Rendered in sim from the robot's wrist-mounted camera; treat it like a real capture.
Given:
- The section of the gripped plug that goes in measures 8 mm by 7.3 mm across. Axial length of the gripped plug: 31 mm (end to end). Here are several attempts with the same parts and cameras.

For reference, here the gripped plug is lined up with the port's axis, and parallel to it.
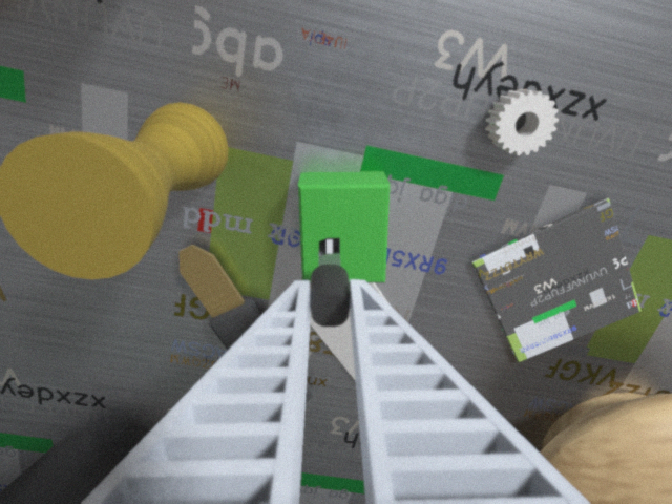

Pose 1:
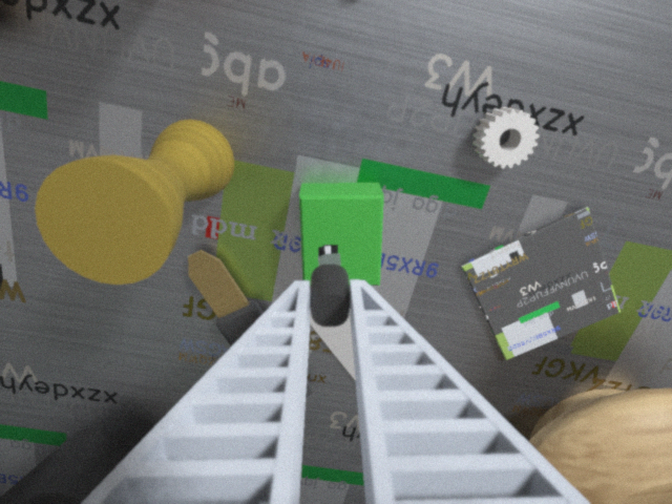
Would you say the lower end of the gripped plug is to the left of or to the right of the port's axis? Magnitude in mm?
0.5 mm right
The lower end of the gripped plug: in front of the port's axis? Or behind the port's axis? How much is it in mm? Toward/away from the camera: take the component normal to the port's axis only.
7.2 mm in front
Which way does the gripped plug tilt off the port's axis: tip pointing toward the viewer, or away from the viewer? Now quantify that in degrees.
0 deg
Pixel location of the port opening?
(327, 254)
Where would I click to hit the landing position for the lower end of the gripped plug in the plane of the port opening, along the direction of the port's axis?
(329, 237)
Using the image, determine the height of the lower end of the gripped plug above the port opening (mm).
23.7

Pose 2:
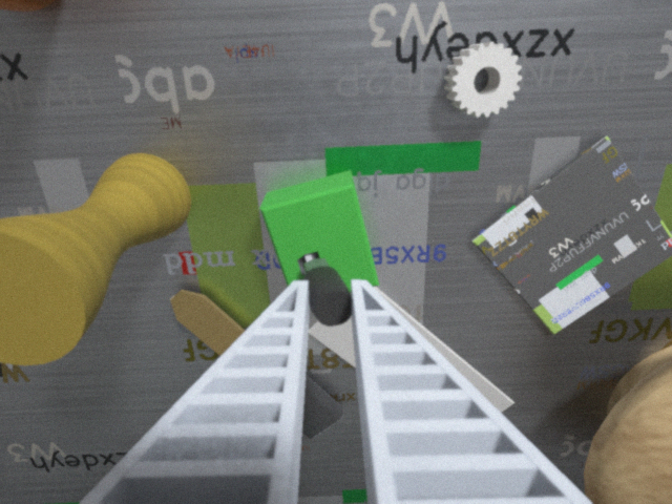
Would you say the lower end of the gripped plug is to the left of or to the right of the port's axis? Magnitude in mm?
1.6 mm right
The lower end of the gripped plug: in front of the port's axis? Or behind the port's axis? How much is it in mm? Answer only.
0.1 mm behind
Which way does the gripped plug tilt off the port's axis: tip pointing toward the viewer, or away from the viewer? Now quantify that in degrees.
6 deg away
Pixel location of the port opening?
(310, 264)
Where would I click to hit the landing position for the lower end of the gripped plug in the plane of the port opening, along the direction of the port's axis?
(314, 265)
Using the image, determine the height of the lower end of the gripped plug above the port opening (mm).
3.5

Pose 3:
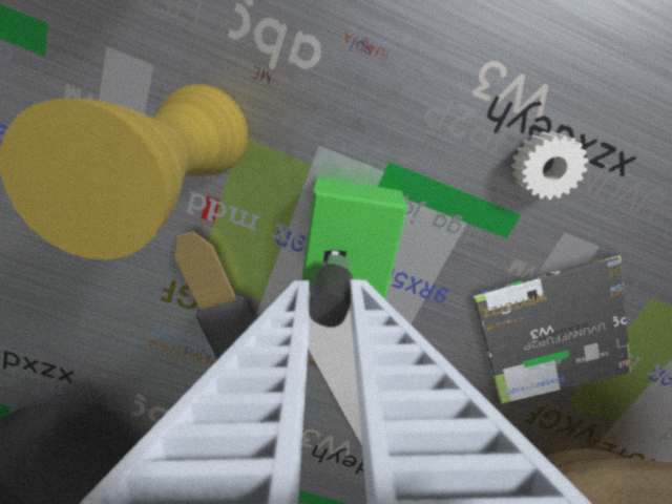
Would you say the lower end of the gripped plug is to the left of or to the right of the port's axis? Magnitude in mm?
1.0 mm right
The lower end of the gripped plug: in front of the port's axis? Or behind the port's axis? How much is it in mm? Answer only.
1.4 mm in front
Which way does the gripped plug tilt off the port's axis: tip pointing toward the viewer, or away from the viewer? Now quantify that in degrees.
0 deg
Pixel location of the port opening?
(334, 260)
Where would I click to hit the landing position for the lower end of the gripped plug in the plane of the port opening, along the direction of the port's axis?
(337, 257)
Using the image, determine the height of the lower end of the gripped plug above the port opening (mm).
6.5

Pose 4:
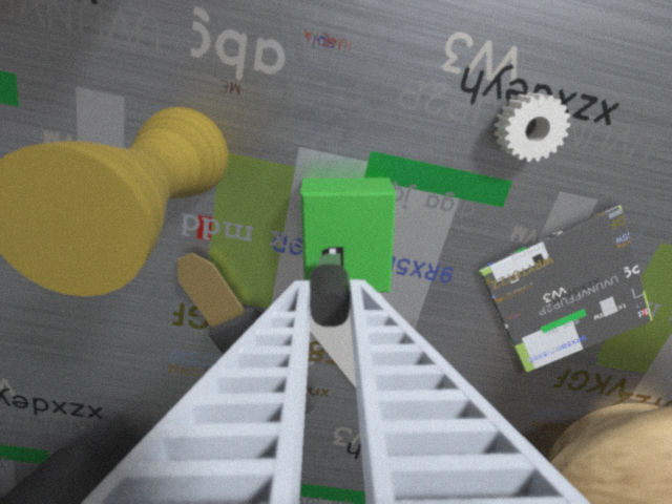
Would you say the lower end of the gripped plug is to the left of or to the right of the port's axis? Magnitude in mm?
1.2 mm left
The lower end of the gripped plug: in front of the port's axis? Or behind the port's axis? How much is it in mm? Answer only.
1.0 mm in front
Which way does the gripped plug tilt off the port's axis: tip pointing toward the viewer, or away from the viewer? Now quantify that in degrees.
0 deg
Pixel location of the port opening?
(332, 257)
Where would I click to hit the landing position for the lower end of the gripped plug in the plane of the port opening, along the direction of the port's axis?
(329, 255)
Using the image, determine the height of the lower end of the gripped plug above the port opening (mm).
6.8

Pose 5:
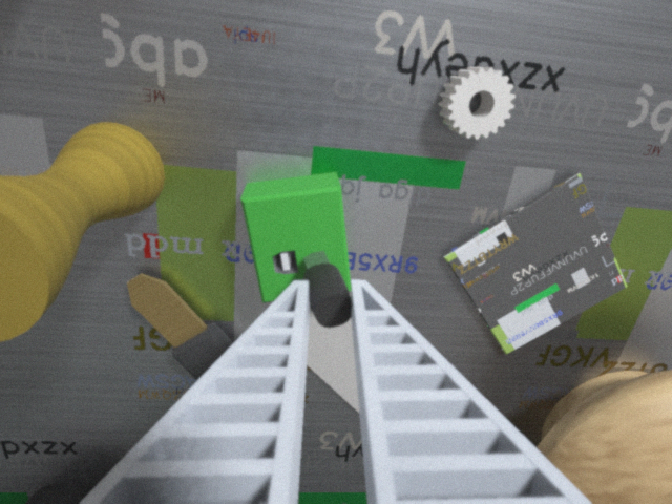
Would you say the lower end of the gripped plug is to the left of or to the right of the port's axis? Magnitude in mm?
10.2 mm right
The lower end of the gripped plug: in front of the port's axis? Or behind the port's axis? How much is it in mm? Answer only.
0.4 mm in front
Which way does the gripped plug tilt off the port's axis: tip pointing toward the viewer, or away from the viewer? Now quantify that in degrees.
1 deg toward
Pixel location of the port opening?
(285, 262)
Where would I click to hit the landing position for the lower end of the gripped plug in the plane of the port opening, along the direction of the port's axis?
(315, 261)
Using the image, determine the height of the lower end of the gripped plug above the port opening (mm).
0.8

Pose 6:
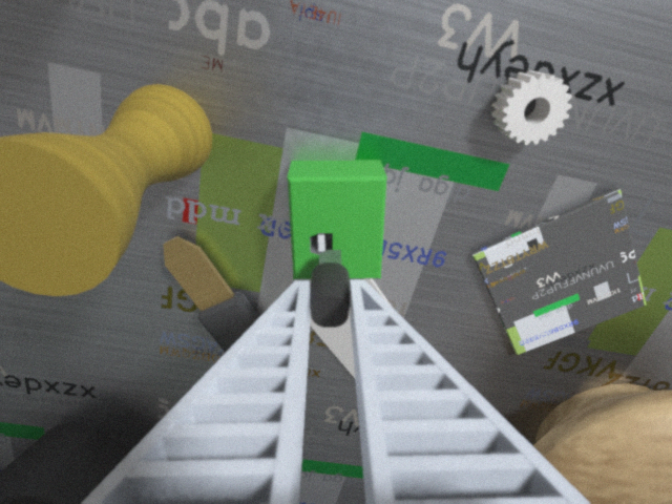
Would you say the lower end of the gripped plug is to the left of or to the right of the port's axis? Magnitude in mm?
3.2 mm right
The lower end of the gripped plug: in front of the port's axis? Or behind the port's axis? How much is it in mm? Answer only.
3.2 mm behind
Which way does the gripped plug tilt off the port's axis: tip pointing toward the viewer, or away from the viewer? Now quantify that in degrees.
1 deg away
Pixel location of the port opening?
(321, 244)
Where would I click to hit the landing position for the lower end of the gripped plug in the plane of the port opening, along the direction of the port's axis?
(330, 252)
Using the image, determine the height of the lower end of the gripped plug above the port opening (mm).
5.4
